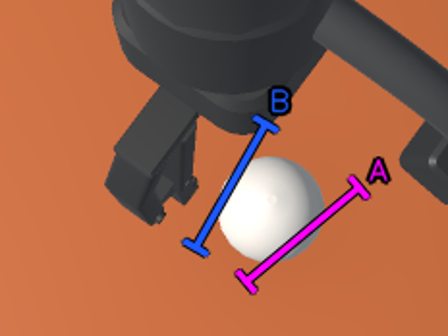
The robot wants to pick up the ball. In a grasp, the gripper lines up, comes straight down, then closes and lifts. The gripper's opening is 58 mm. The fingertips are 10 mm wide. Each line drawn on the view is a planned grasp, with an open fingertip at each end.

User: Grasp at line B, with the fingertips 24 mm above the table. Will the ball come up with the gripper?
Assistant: No.
